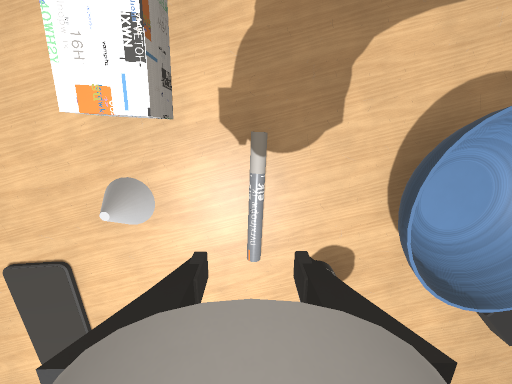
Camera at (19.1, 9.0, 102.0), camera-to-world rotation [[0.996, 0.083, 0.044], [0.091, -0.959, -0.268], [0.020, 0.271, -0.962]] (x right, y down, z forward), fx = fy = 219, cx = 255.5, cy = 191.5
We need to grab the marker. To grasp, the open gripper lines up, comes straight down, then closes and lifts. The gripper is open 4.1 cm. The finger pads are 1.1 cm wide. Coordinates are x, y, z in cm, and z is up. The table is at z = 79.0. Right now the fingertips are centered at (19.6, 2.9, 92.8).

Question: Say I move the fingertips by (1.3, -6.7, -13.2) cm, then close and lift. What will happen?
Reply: It's held firmly, and lifts cleanly.

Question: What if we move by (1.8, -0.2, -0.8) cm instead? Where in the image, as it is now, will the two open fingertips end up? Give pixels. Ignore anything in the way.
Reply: (245, 261) and (324, 260)

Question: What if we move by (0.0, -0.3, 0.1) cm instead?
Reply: (207, 270) and (293, 270)
